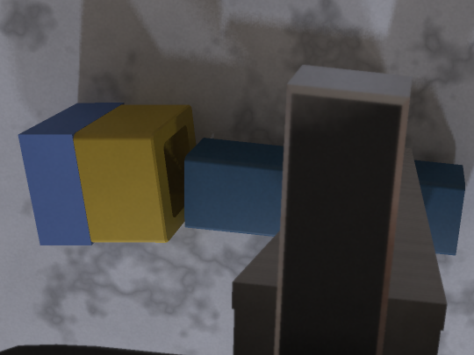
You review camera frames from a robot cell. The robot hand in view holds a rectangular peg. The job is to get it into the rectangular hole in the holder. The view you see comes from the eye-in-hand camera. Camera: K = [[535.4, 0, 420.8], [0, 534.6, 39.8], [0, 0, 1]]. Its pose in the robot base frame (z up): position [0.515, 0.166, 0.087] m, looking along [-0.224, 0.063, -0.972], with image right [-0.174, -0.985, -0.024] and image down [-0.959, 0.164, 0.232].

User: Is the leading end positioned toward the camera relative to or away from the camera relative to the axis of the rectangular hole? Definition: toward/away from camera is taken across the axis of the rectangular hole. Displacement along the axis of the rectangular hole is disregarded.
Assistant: away
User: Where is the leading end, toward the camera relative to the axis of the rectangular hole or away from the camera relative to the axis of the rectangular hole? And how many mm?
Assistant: away, 3 mm
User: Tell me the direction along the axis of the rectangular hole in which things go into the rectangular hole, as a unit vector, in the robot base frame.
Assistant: [0.16, 0.99, 0.00]
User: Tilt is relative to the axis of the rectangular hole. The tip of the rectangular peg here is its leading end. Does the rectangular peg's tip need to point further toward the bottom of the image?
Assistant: Yes
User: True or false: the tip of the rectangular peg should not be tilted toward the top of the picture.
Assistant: True
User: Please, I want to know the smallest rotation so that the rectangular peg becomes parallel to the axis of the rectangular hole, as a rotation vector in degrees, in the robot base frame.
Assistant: [0, 0, 7]
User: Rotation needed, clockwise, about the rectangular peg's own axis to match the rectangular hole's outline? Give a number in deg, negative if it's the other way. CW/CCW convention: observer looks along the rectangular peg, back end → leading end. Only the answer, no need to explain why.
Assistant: 1
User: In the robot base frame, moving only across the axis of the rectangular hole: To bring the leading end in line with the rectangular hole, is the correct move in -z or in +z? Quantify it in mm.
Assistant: +z, 1 mm
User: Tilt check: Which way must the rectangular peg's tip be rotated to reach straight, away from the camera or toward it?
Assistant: The tip must be rotated 4° away from the camera.
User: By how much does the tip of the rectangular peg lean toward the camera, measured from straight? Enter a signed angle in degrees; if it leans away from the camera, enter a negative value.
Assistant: 4°
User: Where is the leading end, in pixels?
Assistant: [195, 181]
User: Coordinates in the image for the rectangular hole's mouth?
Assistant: [180, 170]
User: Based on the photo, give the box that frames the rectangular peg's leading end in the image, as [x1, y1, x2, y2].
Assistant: [184, 135, 205, 229]
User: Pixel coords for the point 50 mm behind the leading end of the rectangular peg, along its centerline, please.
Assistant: [397, 202]
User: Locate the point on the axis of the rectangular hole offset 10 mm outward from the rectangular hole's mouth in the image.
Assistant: [220, 170]
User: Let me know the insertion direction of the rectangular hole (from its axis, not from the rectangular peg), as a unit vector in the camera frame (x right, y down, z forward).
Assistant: [-1.00, 0.01, 0.03]
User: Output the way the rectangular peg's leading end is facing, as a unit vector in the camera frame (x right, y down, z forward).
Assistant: [-0.99, -0.11, -0.01]
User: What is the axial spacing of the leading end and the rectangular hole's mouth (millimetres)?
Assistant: 3 mm
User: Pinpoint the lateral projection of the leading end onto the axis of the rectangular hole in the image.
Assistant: [191, 170]
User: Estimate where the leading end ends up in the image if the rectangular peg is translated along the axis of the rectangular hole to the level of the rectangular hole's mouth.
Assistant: [184, 181]
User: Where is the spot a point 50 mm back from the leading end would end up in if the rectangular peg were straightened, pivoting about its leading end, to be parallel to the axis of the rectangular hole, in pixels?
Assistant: [397, 181]
